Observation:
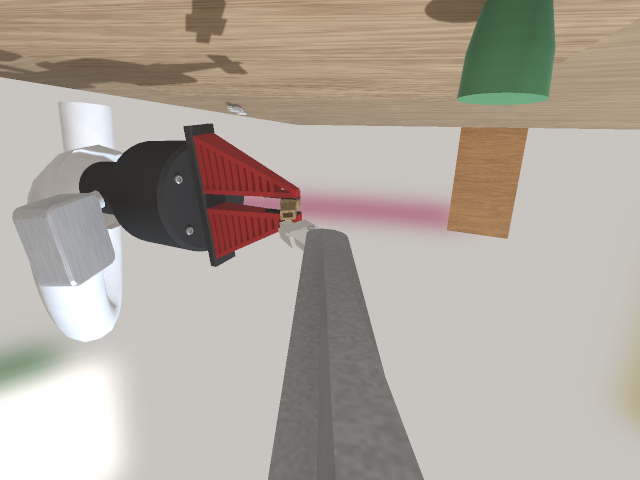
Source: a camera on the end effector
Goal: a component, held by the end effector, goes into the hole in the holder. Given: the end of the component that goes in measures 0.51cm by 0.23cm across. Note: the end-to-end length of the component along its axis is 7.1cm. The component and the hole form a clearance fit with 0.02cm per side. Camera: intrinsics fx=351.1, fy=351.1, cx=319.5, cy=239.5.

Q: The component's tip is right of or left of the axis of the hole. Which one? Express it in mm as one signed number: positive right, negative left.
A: -1

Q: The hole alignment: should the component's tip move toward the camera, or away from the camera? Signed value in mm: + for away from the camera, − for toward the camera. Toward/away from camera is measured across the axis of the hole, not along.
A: 2

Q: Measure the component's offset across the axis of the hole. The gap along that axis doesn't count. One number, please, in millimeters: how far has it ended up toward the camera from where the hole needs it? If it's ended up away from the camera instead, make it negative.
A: +2 mm

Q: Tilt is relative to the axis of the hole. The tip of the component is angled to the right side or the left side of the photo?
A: It is angled to the left side.

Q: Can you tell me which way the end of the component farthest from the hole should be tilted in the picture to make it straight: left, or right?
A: Left

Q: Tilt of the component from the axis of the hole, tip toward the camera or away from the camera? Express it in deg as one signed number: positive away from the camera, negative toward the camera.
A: 13

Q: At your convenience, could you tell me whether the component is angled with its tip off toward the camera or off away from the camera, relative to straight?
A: Away

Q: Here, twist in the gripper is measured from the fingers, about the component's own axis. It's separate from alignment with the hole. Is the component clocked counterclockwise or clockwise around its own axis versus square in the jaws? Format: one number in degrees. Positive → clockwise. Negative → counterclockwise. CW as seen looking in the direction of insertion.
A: -18
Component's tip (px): (284, 223)
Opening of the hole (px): (287, 215)
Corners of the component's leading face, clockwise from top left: (278, 222), (288, 219), (290, 223), (280, 227)
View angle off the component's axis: 16 degrees
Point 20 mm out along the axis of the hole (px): (285, 227)
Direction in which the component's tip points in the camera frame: [-0.33, -0.20, 0.92]
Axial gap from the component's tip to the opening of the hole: 21 mm
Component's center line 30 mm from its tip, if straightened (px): (279, 246)
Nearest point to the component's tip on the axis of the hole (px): (284, 228)
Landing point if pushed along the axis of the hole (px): (287, 210)
